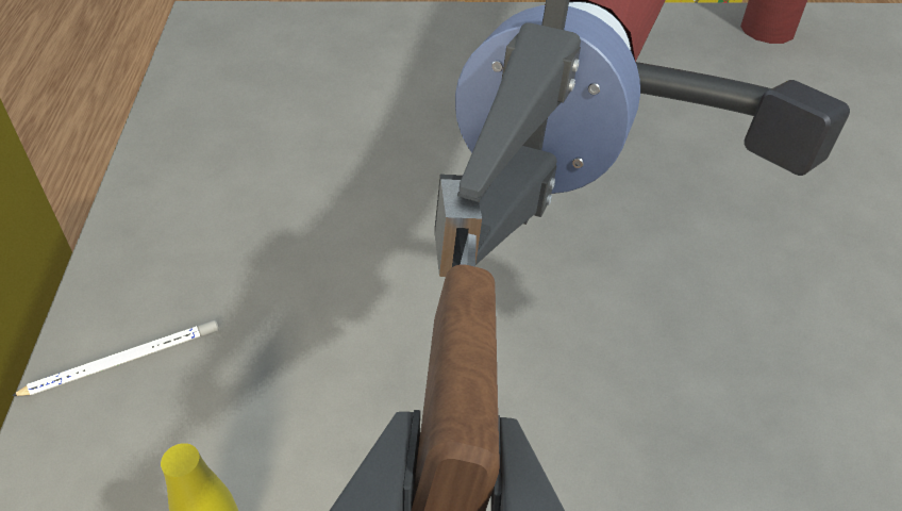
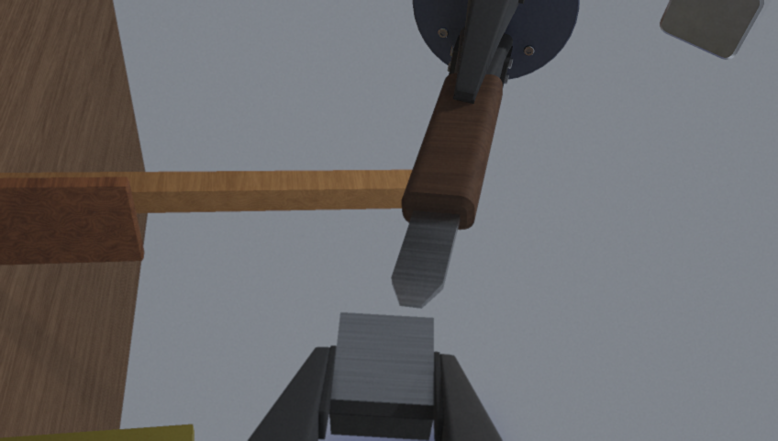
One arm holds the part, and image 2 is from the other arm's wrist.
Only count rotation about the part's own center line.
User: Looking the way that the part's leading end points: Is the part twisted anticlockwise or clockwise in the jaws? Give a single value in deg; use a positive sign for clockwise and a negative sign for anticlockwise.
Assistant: 11
